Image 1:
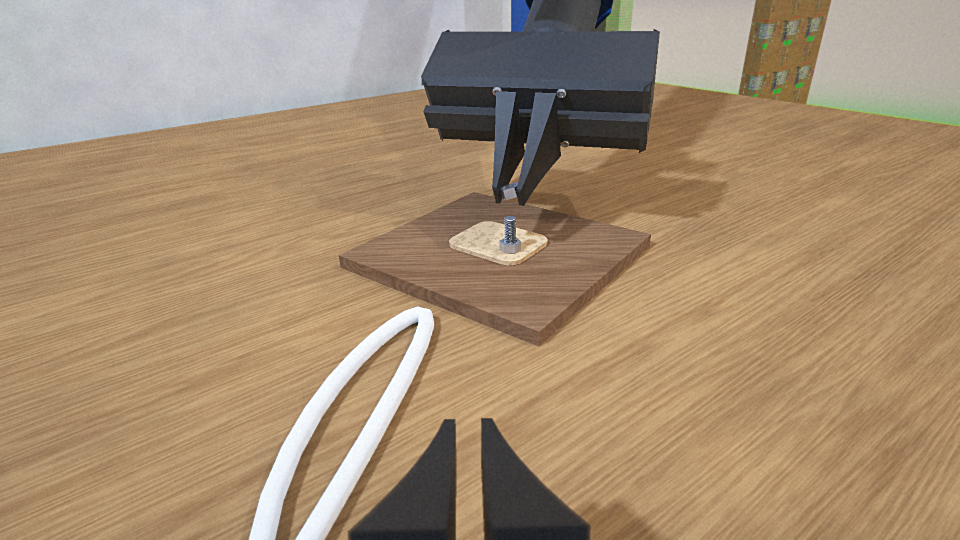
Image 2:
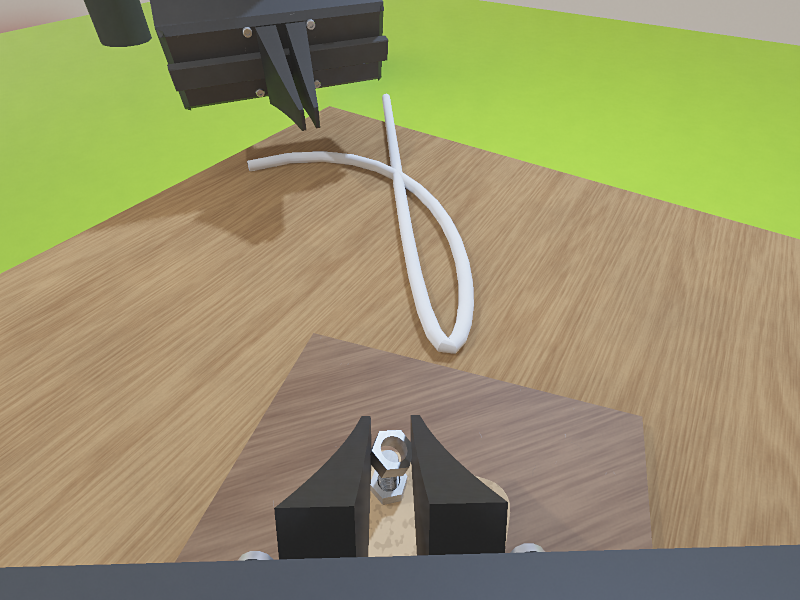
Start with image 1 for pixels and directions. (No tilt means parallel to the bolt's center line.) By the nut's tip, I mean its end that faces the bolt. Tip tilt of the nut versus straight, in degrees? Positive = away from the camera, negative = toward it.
-4.8°
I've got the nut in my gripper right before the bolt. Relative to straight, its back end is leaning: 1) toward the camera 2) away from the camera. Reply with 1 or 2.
2
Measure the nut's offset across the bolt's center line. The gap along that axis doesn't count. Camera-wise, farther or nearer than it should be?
Farther
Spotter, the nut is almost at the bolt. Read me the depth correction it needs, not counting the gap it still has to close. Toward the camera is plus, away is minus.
+4.5 mm
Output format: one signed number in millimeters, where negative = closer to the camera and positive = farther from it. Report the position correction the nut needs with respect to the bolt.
-4.5
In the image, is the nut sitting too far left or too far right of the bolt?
Right
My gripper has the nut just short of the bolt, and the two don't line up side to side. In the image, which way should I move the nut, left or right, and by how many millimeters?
Left, 1.1 mm
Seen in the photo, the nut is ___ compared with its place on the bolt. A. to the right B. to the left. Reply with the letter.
A
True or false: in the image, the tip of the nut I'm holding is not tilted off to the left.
True
